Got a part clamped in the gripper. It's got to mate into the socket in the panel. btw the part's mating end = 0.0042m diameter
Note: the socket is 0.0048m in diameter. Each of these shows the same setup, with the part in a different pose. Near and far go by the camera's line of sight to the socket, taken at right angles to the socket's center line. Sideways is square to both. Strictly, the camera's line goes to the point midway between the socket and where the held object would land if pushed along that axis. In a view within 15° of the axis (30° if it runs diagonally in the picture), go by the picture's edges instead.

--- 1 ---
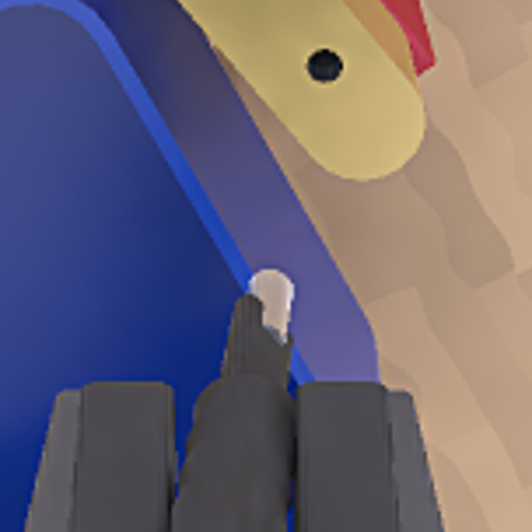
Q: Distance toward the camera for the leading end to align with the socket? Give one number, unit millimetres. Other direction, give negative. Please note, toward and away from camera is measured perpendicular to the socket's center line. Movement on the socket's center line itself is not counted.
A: 0

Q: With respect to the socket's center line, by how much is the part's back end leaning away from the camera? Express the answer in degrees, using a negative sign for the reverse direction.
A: 4
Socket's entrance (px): (324, 66)
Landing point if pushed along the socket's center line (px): (273, 68)
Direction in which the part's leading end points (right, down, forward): [0.12, -0.32, 0.94]

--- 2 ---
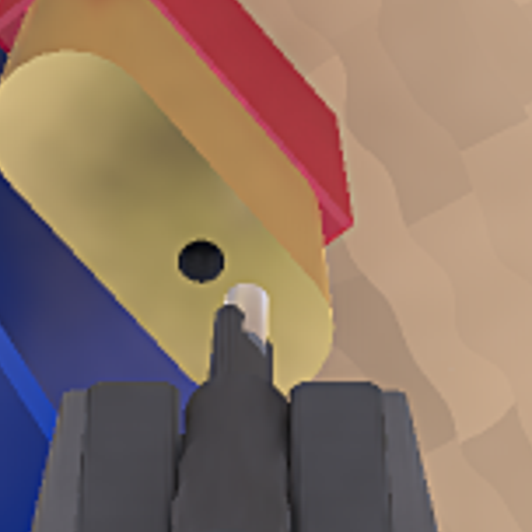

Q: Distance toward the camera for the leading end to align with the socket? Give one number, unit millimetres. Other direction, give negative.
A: 0

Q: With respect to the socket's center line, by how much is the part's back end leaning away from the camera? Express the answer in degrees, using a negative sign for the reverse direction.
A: 0
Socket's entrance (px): (201, 261)
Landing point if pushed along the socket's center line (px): (246, 260)
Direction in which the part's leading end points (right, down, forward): [0.04, -0.25, 0.97]

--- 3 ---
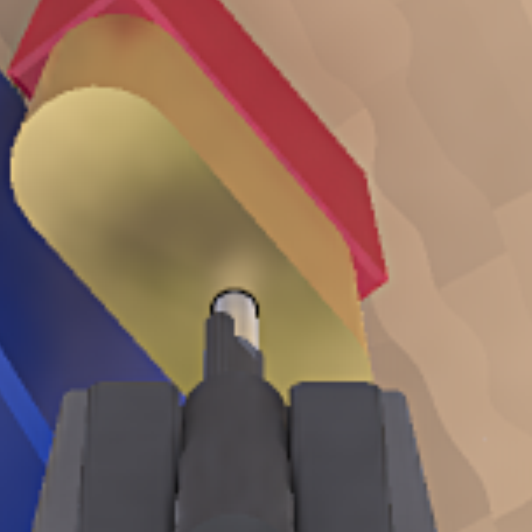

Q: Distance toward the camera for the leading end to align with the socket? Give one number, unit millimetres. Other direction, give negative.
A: 0

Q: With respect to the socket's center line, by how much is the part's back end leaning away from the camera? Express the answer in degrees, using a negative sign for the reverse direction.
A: 0
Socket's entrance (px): (234, 311)
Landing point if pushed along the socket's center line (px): (234, 311)
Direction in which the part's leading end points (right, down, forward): [0.00, -0.20, 0.98]

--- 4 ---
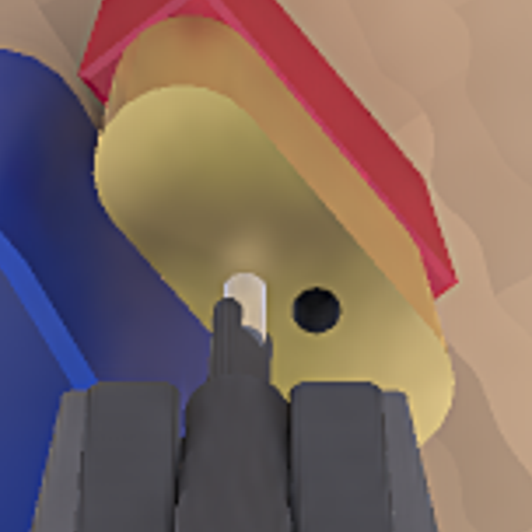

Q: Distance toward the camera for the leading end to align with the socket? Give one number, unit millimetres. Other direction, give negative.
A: -3

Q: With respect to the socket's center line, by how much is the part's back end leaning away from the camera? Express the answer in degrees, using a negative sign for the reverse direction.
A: 7
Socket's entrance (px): (316, 310)
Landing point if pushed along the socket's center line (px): (244, 289)
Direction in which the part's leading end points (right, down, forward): [0.04, -0.30, 0.95]

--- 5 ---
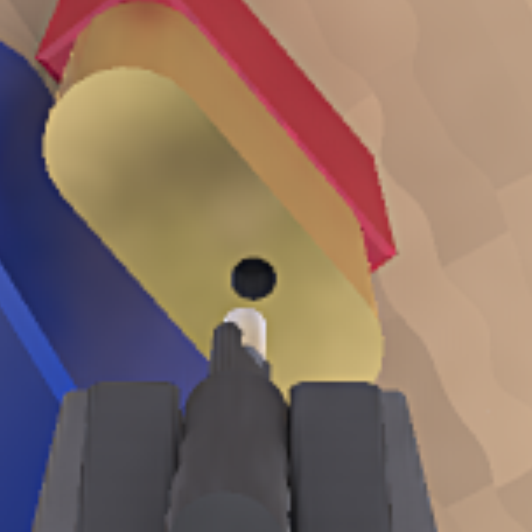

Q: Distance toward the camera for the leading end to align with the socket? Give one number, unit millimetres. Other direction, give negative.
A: 0

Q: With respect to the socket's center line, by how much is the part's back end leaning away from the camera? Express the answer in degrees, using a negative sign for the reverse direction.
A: -4
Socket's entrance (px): (253, 278)
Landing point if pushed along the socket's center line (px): (244, 281)
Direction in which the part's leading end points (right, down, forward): [0.04, -0.13, 0.99]

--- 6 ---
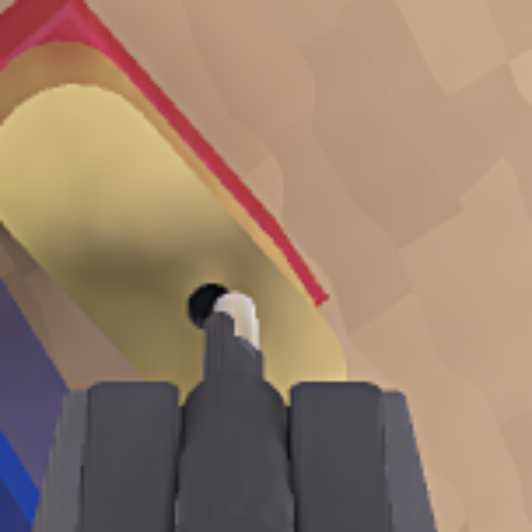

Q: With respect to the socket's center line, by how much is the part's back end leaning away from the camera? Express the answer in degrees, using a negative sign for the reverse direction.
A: 3
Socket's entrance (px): (210, 307)
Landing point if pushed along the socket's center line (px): (230, 304)
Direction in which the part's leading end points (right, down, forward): [0.00, -0.20, 0.98]

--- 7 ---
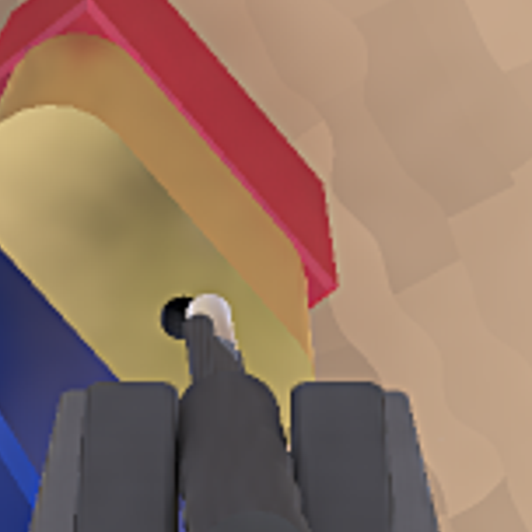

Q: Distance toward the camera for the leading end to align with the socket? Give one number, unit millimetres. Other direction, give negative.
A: -4

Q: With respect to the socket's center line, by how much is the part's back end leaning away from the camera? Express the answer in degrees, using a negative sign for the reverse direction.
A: -1
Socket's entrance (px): (183, 318)
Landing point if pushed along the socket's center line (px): (209, 280)
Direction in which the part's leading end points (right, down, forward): [-0.09, -0.19, 0.98]

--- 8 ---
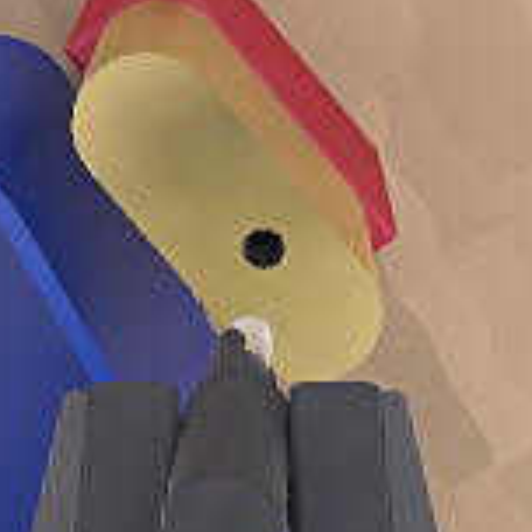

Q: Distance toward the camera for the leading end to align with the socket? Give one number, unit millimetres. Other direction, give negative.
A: -1

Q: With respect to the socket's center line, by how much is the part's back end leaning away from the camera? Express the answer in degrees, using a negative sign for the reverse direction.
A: -6
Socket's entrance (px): (263, 248)
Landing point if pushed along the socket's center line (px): (251, 239)
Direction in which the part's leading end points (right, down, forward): [0.06, -0.08, 0.99]
